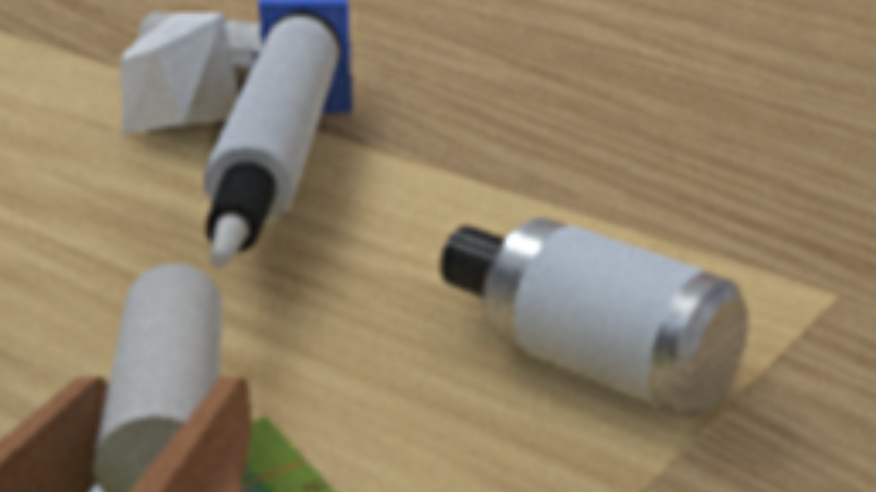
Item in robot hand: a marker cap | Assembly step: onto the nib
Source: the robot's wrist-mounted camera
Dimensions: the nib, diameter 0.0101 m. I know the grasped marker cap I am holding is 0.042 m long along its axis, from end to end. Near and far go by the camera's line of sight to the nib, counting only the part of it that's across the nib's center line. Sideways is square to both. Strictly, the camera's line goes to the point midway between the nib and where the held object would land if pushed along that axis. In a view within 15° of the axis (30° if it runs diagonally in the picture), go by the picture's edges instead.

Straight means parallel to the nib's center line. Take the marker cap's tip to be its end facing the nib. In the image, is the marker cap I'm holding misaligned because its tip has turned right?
No
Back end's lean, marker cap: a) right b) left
a
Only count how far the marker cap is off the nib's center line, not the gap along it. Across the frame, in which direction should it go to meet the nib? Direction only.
right
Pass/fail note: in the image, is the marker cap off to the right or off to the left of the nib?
Off to the left
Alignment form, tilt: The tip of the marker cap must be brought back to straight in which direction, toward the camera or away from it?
The tip must be brought back 6° toward the camera.
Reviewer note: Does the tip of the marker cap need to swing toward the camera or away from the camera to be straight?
The tip needs to swing 6° toward the camera.
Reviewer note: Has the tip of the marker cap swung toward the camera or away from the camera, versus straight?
The tip has swung 6° away from the camera.
